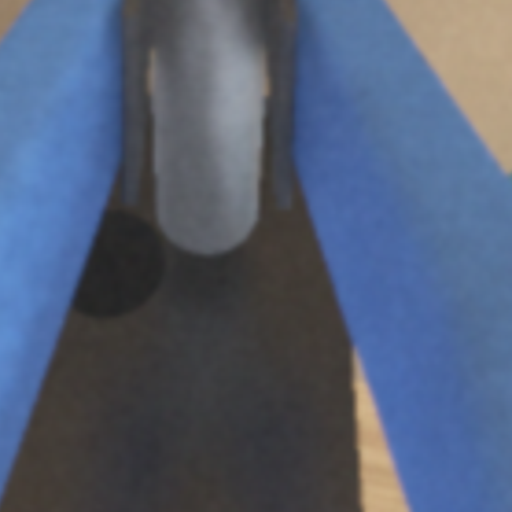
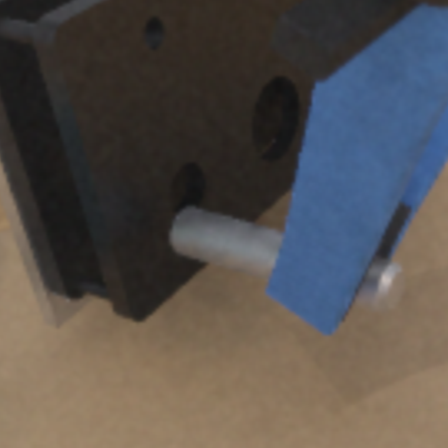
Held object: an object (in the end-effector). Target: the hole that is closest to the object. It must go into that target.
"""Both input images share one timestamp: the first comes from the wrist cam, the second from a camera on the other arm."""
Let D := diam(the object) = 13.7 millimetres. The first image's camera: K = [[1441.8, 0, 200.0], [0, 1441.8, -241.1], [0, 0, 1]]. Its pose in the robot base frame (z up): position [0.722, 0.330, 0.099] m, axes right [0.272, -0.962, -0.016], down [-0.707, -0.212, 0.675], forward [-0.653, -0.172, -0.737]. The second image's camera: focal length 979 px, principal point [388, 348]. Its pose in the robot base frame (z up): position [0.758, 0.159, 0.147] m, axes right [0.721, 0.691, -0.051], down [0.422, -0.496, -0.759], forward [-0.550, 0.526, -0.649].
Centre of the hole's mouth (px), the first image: [106, 262]
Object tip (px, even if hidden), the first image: [206, 214]
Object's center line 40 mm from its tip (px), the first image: [209, 37]
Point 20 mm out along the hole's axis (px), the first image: [100, 184]
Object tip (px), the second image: [181, 229]
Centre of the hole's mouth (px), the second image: [188, 190]
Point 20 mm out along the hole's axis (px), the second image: [243, 204]
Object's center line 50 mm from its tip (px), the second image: [332, 272]
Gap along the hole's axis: 0.7 cm
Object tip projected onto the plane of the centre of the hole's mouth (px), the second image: [160, 223]
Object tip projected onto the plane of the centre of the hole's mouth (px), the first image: [206, 241]

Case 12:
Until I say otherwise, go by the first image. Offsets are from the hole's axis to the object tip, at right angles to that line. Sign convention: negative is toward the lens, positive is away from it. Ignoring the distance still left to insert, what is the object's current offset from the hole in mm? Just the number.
2

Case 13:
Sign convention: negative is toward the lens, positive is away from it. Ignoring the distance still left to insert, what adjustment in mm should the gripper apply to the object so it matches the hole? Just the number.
-2

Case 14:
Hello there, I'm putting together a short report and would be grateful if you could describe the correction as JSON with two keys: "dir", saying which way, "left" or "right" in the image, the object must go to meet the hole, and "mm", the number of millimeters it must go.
{"dir": "left", "mm": 14}

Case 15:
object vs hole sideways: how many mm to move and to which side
14 mm, left
